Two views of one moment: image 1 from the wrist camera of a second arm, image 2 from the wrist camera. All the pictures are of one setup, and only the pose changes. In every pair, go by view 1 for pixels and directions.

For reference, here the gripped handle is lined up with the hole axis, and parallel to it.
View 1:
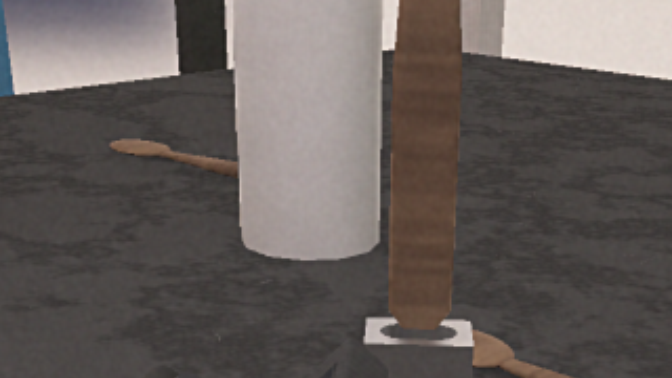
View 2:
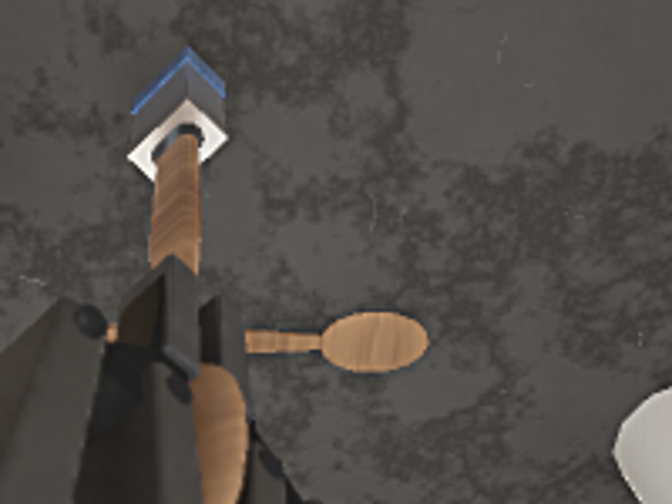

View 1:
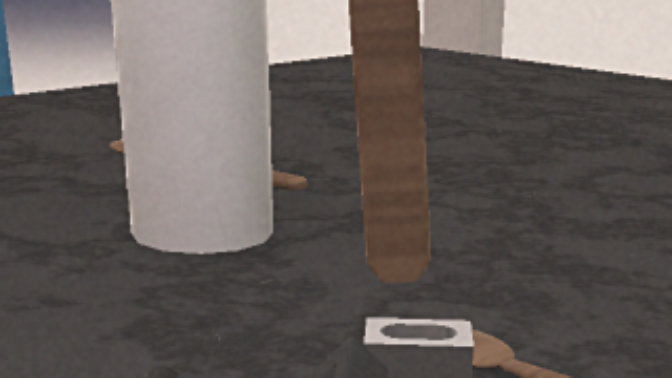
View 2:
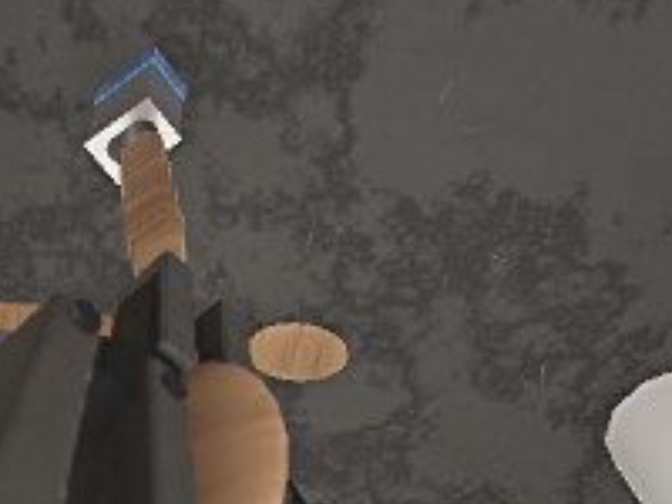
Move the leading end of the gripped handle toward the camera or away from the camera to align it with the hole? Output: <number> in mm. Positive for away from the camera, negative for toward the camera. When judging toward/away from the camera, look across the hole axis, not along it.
1.5
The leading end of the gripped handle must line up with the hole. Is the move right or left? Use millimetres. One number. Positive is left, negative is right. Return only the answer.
-4.4
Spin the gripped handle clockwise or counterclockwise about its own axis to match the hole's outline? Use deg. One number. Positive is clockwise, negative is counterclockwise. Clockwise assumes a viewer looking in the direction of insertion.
-2
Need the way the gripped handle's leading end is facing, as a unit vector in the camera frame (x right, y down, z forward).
[0.04, 0.92, 0.38]
